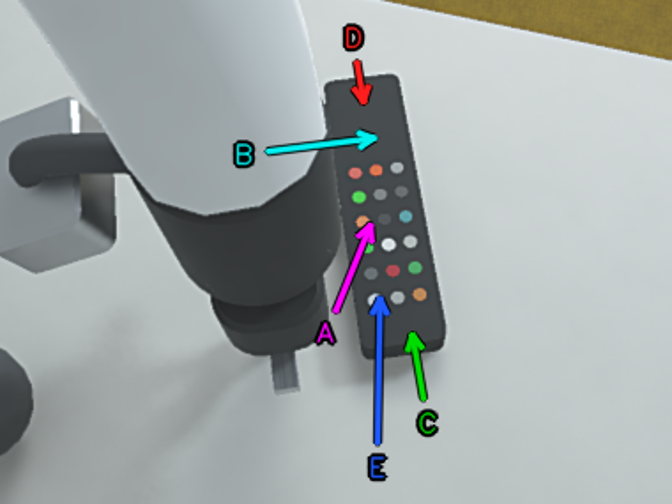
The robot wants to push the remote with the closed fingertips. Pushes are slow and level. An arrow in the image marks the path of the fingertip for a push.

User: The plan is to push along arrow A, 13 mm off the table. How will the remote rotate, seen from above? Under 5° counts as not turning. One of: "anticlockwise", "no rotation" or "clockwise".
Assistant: anticlockwise
